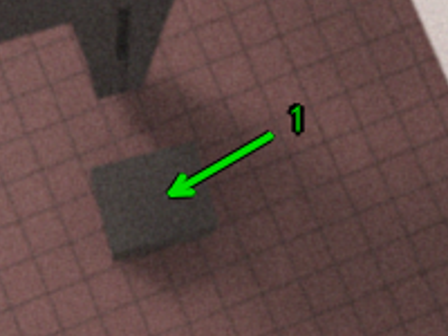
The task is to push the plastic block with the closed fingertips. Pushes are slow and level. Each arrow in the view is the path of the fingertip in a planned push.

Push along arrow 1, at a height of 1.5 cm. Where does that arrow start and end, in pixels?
From [269, 136] to [171, 193]

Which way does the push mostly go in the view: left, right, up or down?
left

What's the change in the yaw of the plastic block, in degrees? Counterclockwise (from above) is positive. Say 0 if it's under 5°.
0
